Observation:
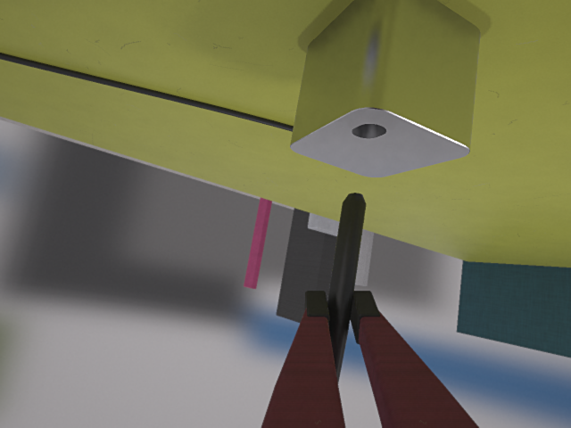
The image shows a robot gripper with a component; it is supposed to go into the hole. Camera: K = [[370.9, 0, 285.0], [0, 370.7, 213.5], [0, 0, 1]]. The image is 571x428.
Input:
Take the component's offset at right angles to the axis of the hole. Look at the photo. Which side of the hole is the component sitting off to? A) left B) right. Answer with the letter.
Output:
A
